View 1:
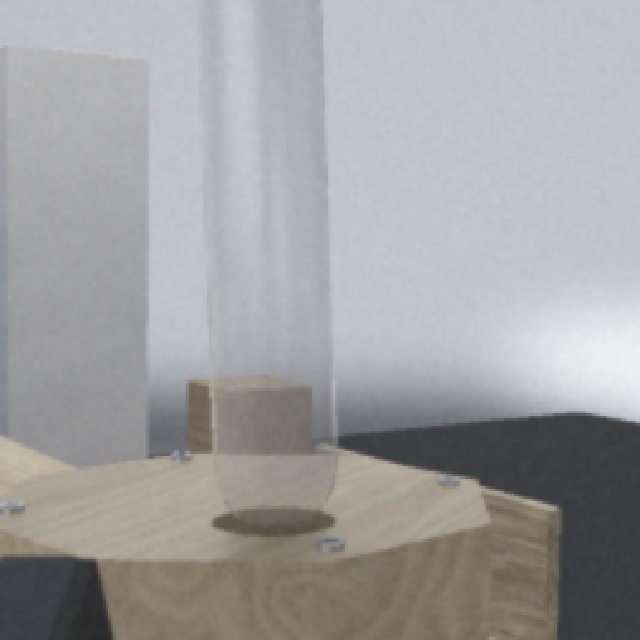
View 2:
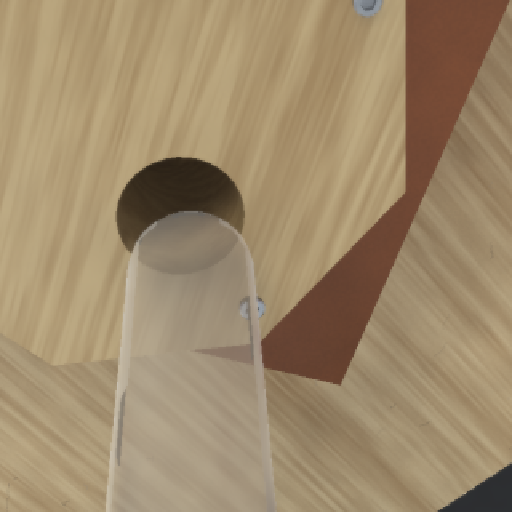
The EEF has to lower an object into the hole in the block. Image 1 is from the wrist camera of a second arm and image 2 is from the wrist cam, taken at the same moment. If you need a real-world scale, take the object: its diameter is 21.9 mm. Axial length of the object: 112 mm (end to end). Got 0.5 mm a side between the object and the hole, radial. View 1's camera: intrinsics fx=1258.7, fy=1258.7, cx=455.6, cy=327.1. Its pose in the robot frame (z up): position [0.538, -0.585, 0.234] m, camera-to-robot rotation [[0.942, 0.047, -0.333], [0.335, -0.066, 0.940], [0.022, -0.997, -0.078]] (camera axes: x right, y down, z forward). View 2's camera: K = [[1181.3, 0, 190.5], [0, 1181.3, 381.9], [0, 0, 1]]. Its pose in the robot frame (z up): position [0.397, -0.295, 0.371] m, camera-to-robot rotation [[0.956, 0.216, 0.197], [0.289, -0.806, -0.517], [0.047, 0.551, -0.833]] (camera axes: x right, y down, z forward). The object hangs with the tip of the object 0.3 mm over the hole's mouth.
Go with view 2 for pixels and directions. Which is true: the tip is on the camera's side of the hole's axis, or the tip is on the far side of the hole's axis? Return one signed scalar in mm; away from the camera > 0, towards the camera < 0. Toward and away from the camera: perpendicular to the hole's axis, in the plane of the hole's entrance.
5.7

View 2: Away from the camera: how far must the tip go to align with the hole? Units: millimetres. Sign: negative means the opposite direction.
-5.7

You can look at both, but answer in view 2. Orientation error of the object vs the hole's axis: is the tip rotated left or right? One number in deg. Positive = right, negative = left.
3

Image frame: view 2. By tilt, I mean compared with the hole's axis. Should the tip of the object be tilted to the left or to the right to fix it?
The tip should be tilted to the left.

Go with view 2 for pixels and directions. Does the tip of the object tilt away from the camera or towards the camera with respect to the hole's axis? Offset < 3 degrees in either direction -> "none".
none

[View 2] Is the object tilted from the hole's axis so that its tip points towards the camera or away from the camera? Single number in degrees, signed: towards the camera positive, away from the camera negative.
0

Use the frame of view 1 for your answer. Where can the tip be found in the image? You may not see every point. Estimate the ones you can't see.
[278, 527]

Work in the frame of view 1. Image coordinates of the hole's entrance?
[274, 521]

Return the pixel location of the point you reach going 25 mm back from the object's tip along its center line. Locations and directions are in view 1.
[273, 389]

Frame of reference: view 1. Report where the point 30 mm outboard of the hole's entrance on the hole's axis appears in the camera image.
[276, 359]

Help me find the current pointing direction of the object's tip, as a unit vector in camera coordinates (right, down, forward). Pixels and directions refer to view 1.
[0.03, 1.00, 0.09]

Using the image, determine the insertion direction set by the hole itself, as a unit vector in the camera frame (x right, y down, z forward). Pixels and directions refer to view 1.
[-0.02, 1.00, 0.08]

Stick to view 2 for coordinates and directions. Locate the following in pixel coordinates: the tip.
[190, 245]

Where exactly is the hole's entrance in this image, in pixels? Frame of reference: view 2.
[180, 217]

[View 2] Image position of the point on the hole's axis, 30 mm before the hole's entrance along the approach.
[188, 300]

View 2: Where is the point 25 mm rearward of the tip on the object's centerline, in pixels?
[190, 317]

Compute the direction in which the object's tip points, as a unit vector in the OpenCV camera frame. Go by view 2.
[0.00, -0.56, 0.83]

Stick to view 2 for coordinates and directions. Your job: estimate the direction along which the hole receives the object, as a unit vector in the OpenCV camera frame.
[-0.05, -0.55, 0.83]

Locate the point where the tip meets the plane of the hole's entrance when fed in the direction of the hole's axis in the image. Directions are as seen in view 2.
[190, 245]

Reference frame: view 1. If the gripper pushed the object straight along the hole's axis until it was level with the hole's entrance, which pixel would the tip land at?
[278, 528]

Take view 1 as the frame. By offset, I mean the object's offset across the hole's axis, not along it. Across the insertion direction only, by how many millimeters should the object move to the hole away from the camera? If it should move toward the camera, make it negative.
+5.8 mm
